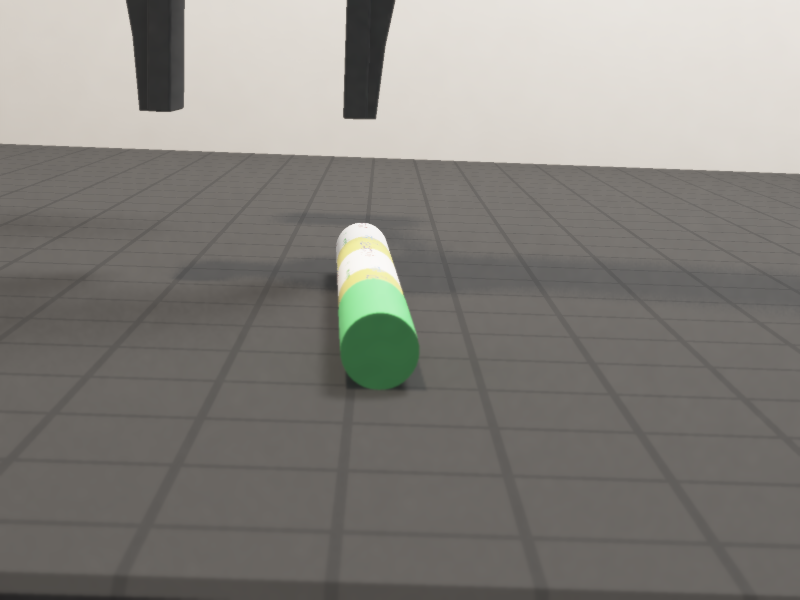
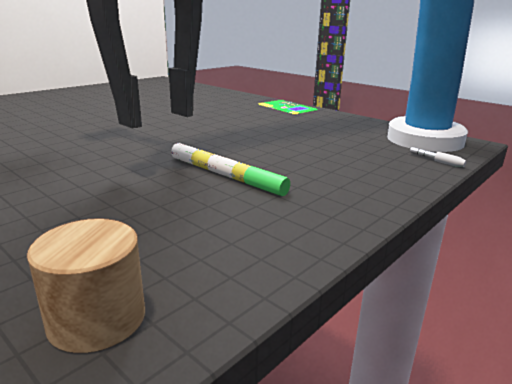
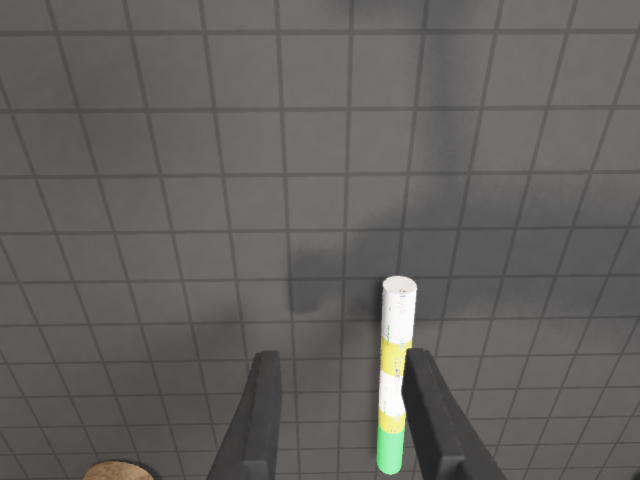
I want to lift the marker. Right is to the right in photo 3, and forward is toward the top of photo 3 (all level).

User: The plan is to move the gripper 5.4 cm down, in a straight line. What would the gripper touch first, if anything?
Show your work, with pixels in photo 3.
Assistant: Path of the gripper's tip: [342, 372] to [334, 293]
Height above the table: 4.9 cm to -0.5 cm
After 3.4 cm, a finger hits the marker at [402, 297].
Answer: The marker

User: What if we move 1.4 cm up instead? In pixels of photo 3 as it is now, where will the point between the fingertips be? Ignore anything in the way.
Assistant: [344, 402]

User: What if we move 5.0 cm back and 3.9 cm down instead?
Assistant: [334, 382]

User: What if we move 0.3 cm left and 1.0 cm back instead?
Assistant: [333, 390]

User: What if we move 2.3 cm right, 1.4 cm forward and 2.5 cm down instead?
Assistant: [389, 306]

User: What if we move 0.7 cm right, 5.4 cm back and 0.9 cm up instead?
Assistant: [356, 476]

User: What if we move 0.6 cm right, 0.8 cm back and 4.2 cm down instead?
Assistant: [347, 320]

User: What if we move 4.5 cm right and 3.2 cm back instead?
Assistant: [441, 422]

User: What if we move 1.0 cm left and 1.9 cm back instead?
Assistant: [317, 404]
